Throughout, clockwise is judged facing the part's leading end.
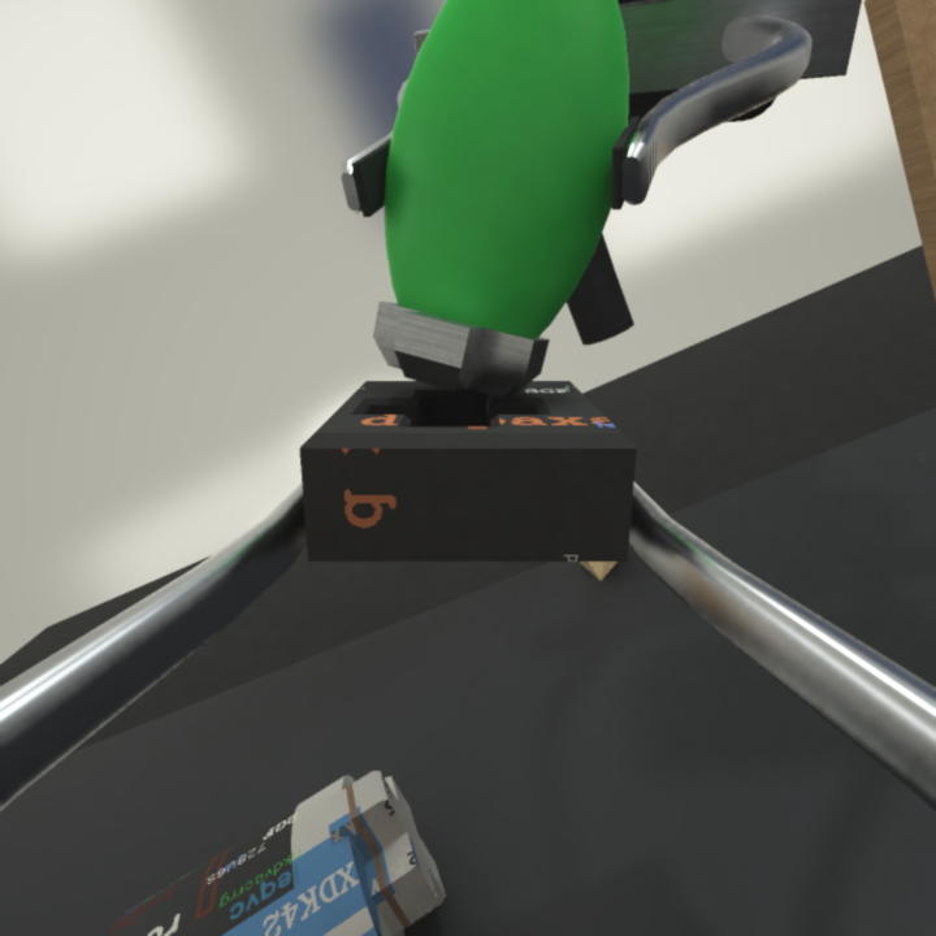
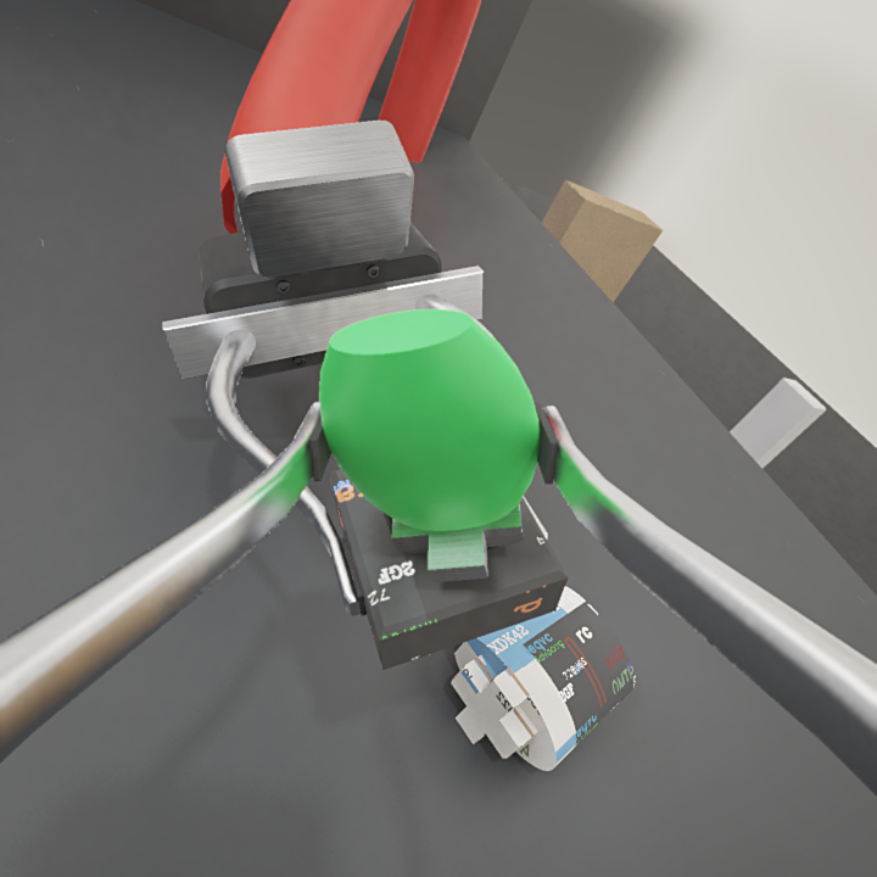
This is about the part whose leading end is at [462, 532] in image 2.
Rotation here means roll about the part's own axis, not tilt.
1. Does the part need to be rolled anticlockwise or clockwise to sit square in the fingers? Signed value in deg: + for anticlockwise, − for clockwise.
0
